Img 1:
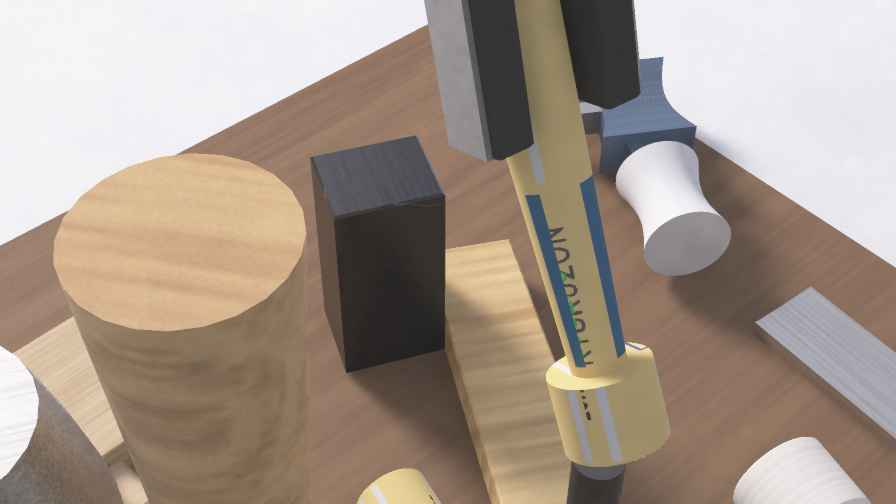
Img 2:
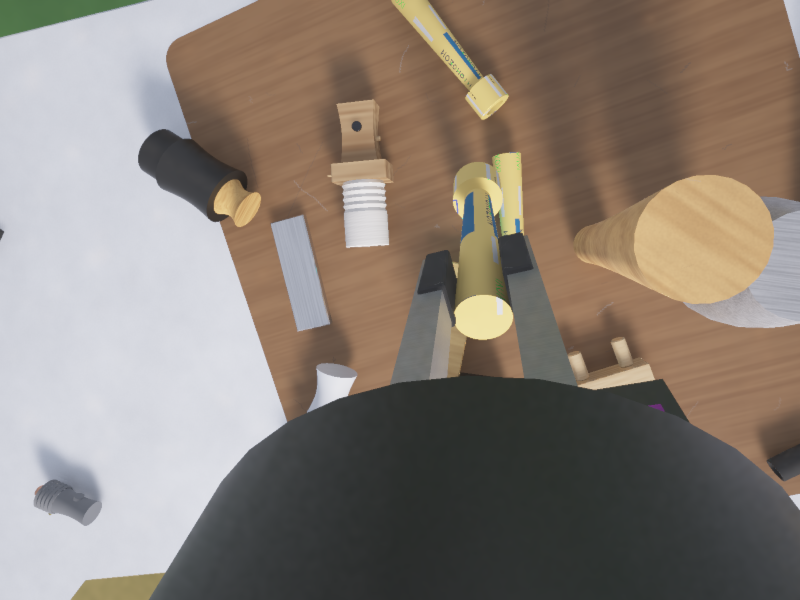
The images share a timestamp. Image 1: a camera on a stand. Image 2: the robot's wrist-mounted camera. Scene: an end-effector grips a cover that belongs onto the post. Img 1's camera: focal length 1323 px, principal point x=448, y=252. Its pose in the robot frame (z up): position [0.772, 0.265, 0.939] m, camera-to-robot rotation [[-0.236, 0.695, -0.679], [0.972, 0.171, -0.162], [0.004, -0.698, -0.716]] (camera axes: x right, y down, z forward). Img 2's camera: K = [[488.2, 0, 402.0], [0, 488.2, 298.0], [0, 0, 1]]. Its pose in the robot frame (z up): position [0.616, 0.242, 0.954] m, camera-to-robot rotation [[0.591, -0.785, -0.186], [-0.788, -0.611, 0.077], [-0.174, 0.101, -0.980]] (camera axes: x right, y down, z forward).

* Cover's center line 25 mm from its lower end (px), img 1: x=585, y=308
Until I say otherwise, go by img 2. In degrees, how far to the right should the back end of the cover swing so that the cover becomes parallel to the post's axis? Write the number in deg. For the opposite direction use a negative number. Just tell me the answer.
-3
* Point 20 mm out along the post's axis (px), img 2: x=471, y=201
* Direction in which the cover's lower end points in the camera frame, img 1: [0.25, 0.93, 0.28]
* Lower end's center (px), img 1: x=617, y=441
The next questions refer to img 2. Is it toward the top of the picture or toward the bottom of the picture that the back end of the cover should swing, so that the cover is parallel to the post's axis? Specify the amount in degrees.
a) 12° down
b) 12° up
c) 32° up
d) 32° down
c
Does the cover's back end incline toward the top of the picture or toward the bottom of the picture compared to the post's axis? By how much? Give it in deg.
32° down
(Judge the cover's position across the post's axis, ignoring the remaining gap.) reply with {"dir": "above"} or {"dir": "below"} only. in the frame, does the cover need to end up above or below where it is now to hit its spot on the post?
{"dir": "below"}
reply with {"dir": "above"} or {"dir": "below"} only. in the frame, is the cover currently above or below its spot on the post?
{"dir": "above"}
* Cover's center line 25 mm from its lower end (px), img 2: x=478, y=213
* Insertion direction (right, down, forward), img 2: [0.17, -0.10, 0.98]
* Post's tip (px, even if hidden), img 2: x=473, y=205
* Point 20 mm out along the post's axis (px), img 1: x=609, y=389
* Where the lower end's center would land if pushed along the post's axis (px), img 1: x=609, y=491
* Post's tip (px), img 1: x=599, y=457
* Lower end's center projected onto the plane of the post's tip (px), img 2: x=477, y=188
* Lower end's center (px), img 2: x=476, y=183
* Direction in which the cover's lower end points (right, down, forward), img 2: [0.10, -0.62, 0.78]
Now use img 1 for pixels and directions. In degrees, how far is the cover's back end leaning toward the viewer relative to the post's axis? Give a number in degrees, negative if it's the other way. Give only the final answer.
-26
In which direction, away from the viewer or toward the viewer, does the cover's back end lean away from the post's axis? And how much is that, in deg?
26° away
